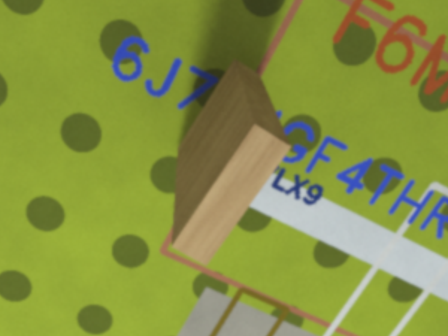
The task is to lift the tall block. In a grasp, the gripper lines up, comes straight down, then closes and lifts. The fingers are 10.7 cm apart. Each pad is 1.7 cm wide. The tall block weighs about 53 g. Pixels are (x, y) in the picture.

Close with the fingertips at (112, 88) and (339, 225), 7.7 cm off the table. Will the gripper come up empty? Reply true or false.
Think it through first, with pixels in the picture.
Way in: clear.
The fingers overlap it by 3.8 cm from their tips.
Width at the pads: 1.5 cm
Once gripped, the pads press on it head-on.
Weight: about 53 g
Center of mass: (222, 147), 0.2 cm horizontally from the middle of where it's gripped
The pads can hold that.
Answer: false
